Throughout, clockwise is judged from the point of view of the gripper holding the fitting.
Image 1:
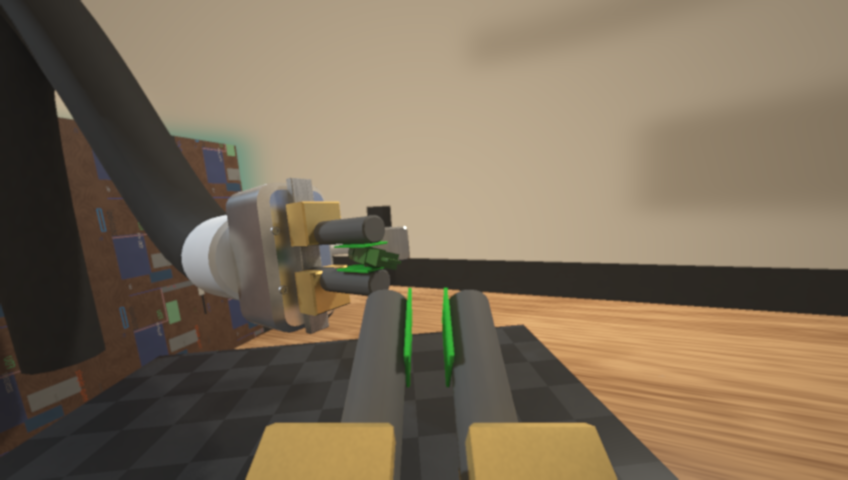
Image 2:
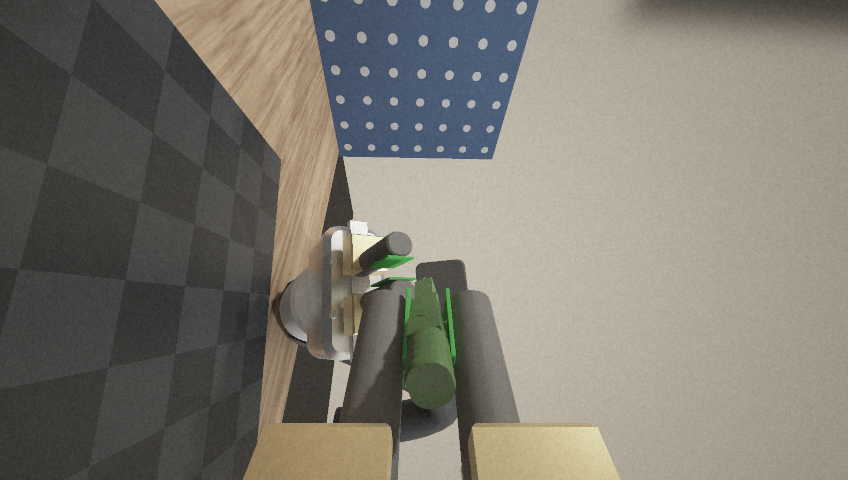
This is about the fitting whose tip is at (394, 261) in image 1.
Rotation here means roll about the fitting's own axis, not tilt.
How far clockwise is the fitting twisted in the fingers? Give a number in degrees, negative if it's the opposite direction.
-19

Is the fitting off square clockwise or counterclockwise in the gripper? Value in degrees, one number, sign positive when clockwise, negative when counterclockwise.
-19
